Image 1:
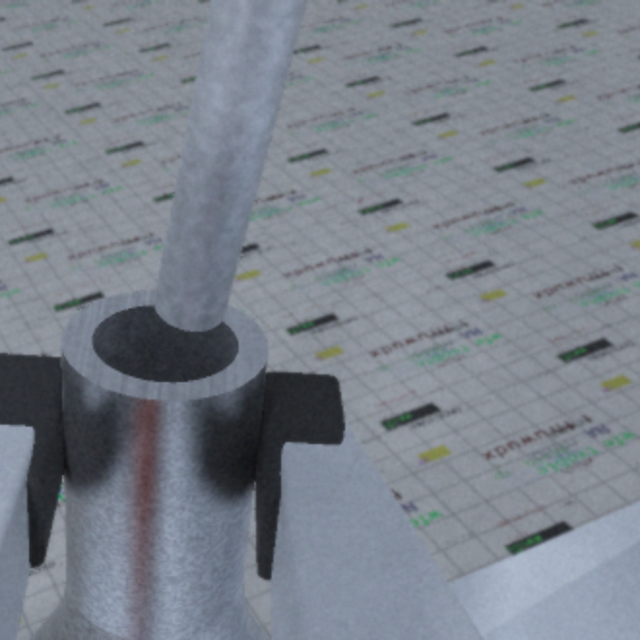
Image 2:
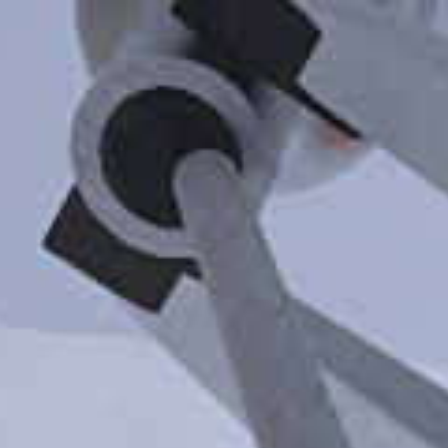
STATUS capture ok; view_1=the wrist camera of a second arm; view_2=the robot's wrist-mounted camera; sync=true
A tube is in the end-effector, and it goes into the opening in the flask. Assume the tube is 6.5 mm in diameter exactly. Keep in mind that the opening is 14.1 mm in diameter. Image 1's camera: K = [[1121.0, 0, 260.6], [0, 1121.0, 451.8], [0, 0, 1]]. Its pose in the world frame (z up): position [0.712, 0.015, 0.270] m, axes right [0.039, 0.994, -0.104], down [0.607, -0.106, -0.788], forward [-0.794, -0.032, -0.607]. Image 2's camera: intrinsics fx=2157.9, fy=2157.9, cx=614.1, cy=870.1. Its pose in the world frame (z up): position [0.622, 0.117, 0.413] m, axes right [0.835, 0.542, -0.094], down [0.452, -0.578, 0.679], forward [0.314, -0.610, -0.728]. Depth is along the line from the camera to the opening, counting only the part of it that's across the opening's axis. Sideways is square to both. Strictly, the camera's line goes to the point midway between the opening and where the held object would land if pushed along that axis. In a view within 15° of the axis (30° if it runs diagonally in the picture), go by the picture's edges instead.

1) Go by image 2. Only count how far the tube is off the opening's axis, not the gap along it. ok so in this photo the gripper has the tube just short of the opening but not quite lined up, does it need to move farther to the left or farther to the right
farther to the left
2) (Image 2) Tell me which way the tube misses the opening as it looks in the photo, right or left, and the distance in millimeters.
Right, 4.1 millimeters
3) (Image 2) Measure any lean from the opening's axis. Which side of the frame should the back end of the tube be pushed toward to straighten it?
Left
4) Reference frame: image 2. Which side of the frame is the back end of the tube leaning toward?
Right
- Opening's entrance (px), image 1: (165, 341)
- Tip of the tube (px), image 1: (189, 305)
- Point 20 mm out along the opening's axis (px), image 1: (174, 141)
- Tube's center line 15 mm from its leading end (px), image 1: (220, 168)
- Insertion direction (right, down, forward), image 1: [-0.09, 0.79, 0.60]
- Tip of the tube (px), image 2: (207, 183)
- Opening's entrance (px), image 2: (170, 159)
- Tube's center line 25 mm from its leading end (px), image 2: (238, 270)
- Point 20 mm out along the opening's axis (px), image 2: (135, 221)
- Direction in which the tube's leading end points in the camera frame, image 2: [-0.26, -0.55, 0.79]
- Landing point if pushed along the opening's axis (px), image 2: (216, 165)
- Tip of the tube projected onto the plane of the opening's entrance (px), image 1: (186, 365)
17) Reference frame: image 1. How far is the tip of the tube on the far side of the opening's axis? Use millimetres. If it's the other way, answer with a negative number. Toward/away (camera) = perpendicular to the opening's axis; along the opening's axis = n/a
-4.0
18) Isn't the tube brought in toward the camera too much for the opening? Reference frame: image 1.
Yes
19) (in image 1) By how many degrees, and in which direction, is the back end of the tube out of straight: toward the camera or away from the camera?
13°, toward the camera
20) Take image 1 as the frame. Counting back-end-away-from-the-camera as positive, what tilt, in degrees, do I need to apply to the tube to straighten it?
13 degrees
